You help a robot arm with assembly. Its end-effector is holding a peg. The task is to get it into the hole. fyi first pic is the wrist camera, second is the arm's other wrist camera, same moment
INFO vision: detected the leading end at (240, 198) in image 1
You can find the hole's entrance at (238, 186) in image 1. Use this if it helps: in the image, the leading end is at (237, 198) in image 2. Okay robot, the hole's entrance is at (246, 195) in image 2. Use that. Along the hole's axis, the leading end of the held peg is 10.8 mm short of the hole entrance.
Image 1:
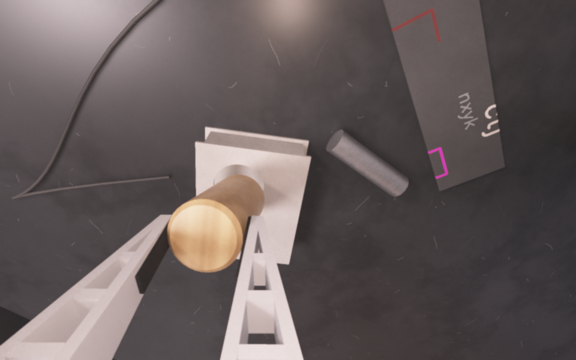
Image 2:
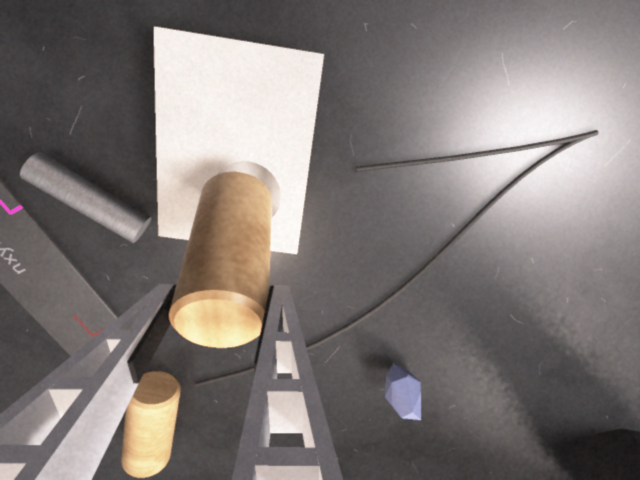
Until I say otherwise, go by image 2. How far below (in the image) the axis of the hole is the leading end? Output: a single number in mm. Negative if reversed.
-2

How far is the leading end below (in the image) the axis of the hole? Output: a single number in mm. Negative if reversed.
-2
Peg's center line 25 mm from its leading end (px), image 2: (231, 239)
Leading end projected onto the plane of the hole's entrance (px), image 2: (242, 191)

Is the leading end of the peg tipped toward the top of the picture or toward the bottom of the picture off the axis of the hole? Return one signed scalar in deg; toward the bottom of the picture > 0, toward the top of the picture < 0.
-21.0

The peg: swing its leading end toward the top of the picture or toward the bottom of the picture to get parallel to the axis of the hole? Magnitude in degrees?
Down, 21.0°
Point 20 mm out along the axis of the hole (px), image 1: (233, 206)
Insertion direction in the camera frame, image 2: [0.00, -0.39, 0.92]
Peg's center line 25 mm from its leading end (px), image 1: (228, 210)
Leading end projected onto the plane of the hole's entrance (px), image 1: (242, 188)

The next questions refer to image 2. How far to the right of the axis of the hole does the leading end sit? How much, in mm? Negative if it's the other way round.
-2
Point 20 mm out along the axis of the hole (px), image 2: (238, 209)

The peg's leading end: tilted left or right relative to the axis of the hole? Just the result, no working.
Left

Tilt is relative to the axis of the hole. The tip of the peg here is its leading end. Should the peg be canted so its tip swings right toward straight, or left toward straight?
Right

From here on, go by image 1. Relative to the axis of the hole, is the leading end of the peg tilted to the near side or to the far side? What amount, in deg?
Far side, 19.3°

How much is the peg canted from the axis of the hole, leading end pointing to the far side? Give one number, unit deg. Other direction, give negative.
19.3
